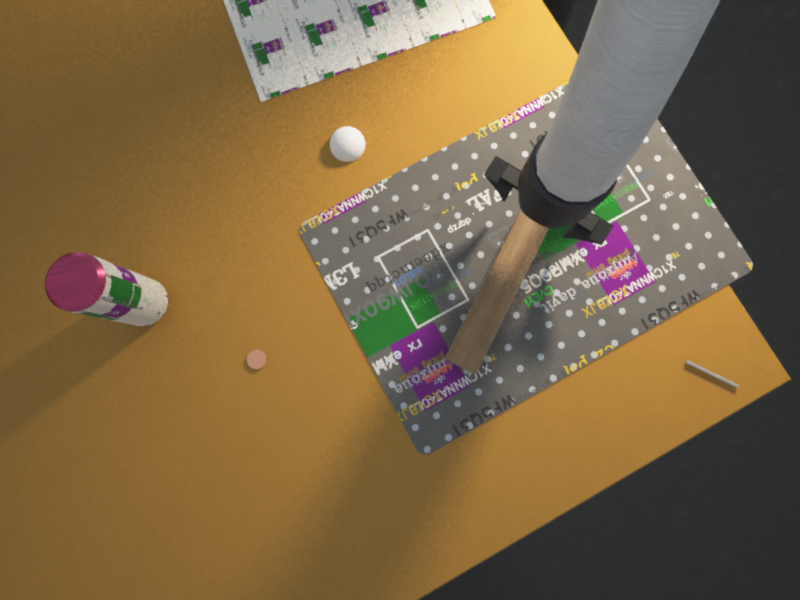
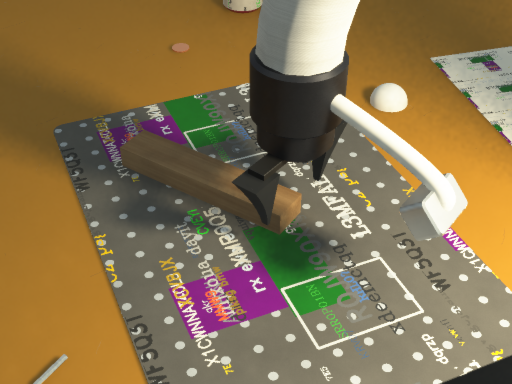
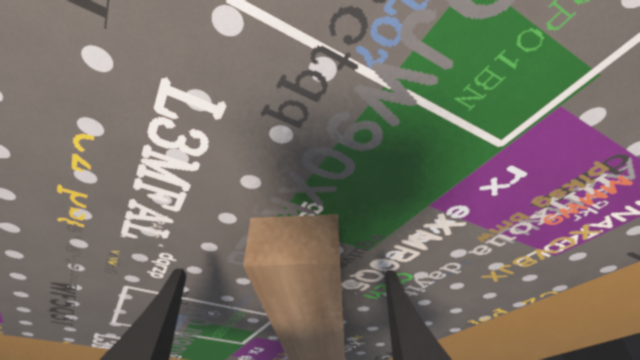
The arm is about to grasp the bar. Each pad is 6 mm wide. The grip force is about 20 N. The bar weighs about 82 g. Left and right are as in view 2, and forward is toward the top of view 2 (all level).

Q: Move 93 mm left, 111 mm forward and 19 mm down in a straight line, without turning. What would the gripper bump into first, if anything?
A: The bar
